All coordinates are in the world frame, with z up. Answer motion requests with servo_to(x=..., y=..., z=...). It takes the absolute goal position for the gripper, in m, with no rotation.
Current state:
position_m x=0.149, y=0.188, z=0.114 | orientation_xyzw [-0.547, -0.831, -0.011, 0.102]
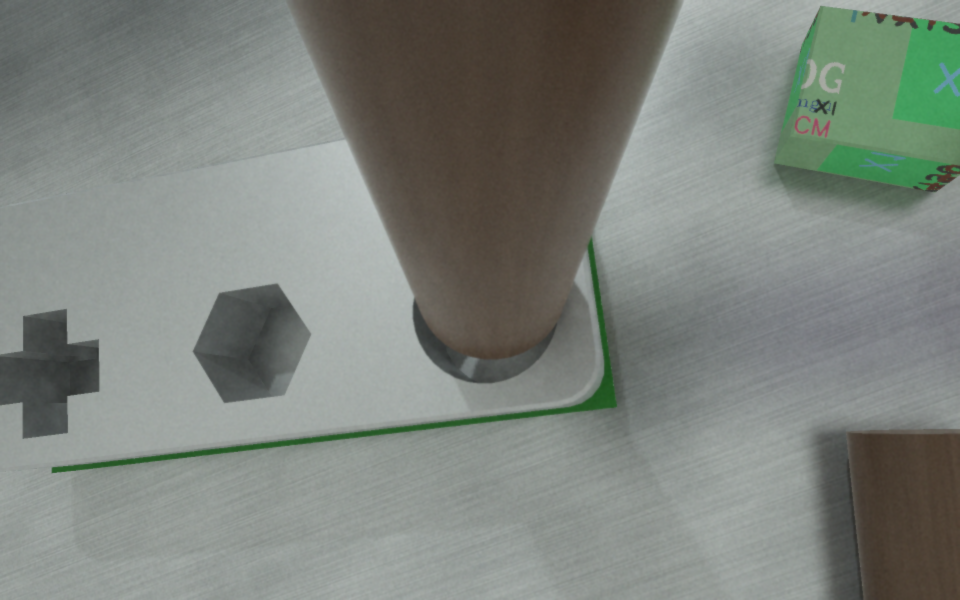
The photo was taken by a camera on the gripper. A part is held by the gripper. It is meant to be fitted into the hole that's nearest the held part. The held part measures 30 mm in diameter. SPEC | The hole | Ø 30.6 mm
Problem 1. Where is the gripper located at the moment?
x=0.149, y=0.188, z=0.114
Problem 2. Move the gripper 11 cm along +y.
servo_to(x=0.149, y=0.298, z=0.114)
